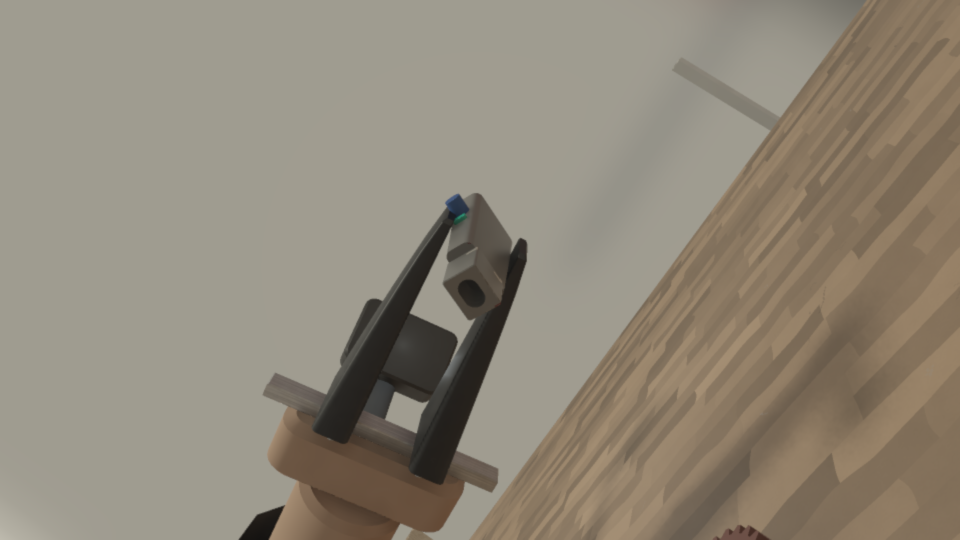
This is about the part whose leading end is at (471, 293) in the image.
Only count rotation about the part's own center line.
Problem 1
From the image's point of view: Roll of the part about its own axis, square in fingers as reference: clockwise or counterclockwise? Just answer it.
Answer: Clockwise

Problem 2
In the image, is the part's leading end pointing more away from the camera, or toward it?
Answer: Toward

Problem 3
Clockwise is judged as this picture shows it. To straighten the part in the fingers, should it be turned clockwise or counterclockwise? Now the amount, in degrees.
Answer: 32 degrees counterclockwise

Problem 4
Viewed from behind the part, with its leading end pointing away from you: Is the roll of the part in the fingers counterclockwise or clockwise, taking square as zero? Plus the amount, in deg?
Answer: 32 degrees counterclockwise

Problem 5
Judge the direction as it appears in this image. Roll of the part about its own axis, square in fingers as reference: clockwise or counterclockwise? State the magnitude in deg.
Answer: 32 degrees clockwise
